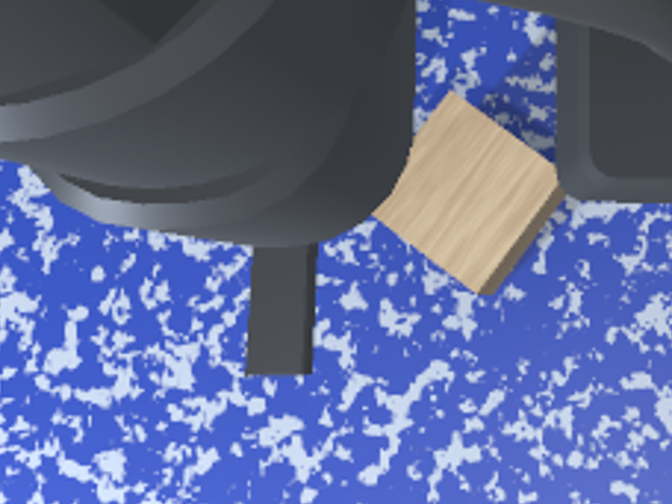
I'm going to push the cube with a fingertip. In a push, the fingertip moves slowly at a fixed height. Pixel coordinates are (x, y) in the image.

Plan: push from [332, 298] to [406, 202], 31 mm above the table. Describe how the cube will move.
It slides, and turns clockwise by about 20° (seen from above).

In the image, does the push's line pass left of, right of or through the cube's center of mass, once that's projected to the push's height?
Left of it
